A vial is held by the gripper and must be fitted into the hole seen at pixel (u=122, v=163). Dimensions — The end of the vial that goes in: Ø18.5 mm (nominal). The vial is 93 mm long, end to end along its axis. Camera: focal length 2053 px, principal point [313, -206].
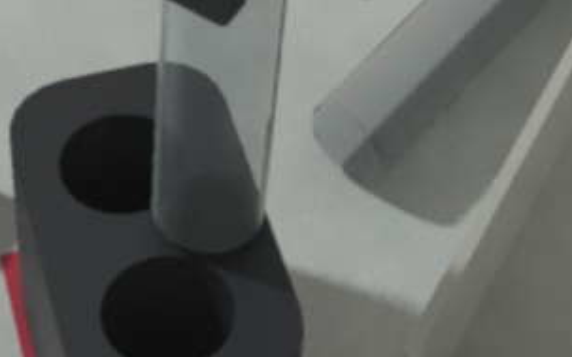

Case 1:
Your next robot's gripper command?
Move the vial 14.2 mm left and 10.7 mm away from the camera. Then guide it straight in.

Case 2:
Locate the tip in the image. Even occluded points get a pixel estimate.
[208, 208]

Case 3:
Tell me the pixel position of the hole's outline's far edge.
[123, 113]

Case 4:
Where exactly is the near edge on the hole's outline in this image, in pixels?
[121, 214]

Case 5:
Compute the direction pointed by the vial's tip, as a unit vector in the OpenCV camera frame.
[-0.08, 0.73, 0.68]

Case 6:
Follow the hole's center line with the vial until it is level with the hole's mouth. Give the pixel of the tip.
[208, 213]
